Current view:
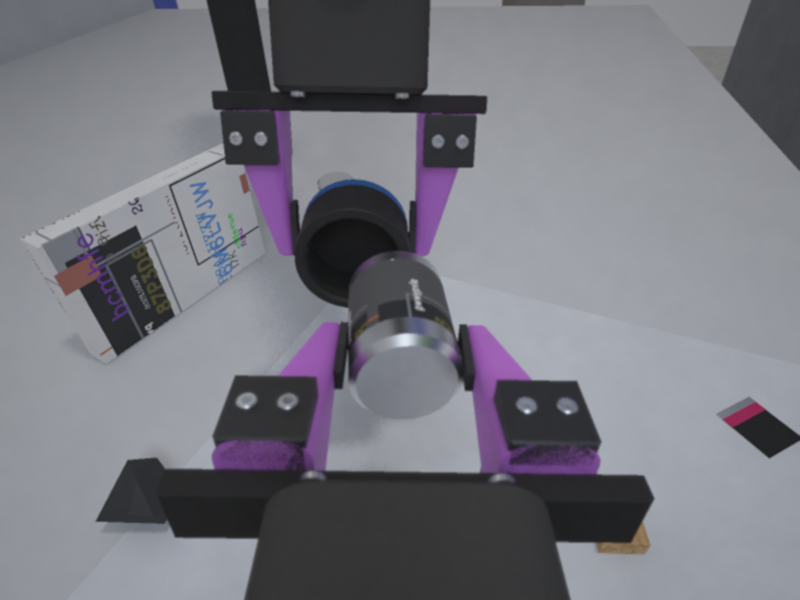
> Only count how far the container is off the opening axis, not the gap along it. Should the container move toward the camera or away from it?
away
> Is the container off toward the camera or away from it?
toward
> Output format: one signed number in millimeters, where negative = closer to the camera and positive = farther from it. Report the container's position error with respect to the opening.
-3.4
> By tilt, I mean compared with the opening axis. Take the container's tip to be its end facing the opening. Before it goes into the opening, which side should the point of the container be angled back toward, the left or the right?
It should be angled back toward the right.
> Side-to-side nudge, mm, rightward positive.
-14.8 mm
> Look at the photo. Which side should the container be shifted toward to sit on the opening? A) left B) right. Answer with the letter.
A
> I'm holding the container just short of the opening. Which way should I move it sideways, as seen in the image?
Left.
